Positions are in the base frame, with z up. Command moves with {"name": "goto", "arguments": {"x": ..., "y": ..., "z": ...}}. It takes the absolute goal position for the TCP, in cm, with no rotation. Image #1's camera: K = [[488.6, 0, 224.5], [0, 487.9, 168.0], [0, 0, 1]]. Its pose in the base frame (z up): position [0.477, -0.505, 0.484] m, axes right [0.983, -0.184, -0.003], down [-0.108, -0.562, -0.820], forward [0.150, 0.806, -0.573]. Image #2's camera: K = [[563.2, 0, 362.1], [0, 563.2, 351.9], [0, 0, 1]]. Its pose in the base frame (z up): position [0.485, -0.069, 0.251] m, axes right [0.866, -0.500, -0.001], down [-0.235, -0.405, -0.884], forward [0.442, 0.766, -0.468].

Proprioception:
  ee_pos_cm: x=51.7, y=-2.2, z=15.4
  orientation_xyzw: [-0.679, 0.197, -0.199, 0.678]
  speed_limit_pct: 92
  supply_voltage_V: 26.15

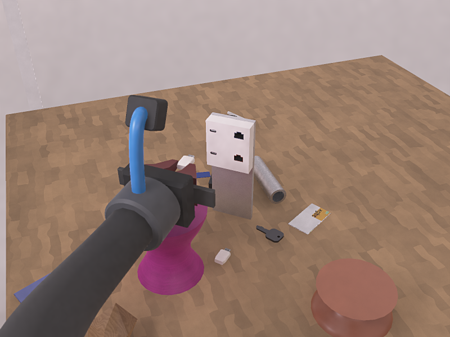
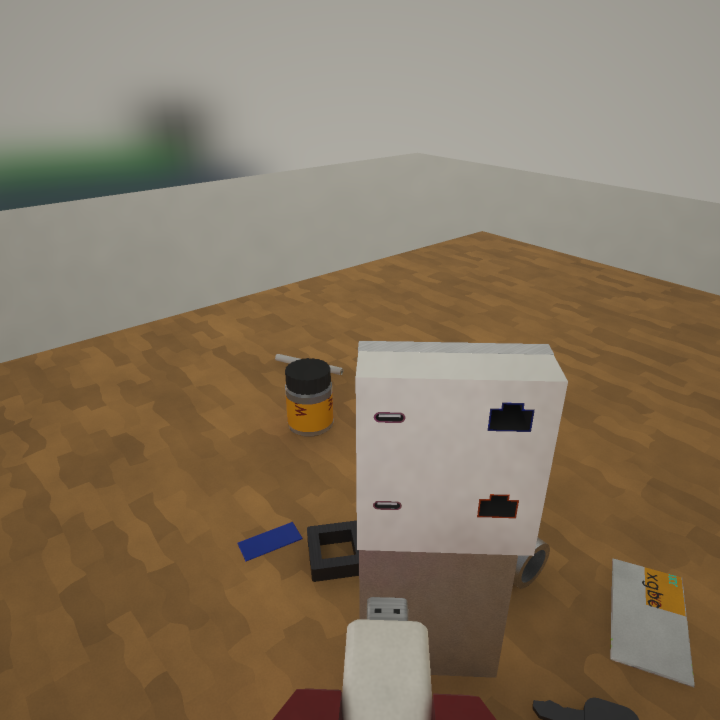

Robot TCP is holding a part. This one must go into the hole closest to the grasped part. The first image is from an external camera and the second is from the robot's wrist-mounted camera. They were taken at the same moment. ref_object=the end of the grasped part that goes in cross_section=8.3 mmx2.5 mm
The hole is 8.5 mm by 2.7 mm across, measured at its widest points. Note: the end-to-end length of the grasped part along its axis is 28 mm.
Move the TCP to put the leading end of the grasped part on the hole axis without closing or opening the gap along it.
{"name": "goto", "arguments": {"x": 51.7, "y": -2.2, "z": 15.3}}
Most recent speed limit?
92%
